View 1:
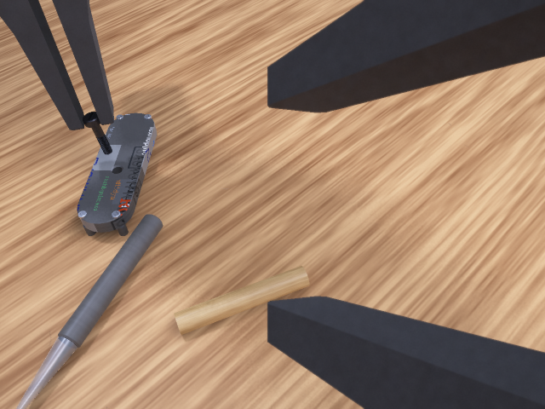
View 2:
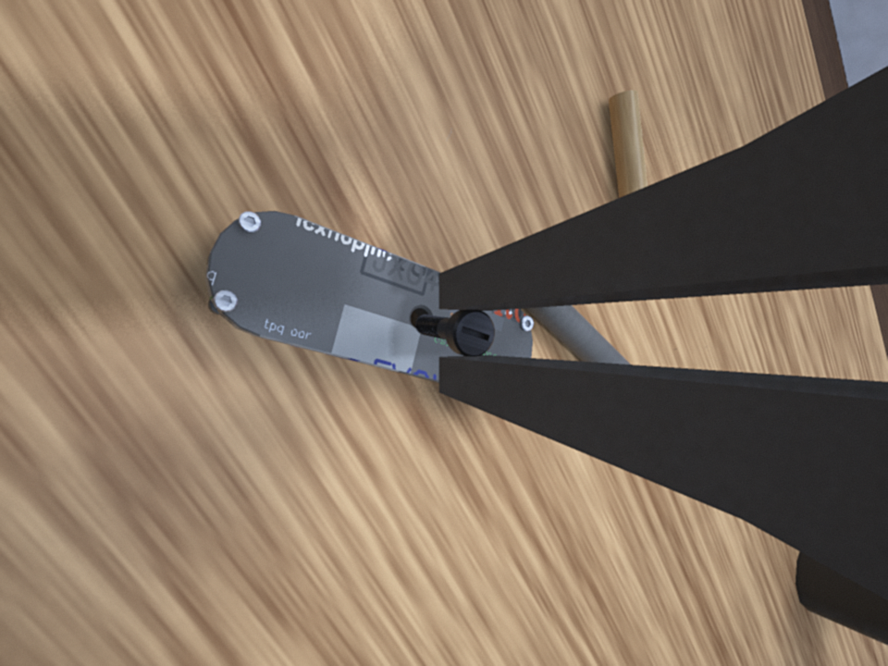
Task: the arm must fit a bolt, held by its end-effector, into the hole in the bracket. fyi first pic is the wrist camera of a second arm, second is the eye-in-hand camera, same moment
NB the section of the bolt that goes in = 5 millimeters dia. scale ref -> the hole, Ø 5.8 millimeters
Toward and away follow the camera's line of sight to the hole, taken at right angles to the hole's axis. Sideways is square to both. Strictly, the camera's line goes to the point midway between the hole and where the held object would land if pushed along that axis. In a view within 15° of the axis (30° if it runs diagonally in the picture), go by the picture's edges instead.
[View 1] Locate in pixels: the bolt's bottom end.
(108, 152)
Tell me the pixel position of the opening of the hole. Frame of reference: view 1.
(116, 169)
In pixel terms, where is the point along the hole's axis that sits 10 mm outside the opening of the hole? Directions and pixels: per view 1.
(111, 156)
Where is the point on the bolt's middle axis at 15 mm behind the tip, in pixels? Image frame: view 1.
(98, 130)
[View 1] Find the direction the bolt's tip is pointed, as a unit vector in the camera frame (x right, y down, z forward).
[0.15, 0.69, 0.71]
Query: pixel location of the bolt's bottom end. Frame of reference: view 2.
(424, 324)
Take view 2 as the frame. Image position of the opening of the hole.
(421, 318)
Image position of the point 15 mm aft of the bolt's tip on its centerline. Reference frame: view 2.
(452, 329)
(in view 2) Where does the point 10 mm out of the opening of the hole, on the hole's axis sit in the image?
(439, 317)
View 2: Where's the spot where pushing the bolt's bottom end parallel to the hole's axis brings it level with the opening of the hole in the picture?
(406, 325)
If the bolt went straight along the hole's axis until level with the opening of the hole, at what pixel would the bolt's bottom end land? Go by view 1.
(113, 165)
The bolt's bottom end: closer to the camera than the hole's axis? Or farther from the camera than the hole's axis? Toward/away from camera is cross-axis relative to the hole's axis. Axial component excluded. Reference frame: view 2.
closer
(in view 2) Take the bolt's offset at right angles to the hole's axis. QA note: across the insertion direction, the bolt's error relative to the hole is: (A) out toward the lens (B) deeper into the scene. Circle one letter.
A
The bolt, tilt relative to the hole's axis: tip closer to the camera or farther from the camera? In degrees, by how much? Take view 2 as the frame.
3.9° farther
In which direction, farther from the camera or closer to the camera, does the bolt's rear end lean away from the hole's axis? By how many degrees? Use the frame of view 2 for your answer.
3.9° closer
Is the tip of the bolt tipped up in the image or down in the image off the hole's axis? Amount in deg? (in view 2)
4.8° up
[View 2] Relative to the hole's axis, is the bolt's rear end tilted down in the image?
yes
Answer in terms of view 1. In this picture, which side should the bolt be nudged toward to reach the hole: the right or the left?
It should be nudged toward the right.
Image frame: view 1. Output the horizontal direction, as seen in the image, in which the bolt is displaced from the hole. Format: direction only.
left
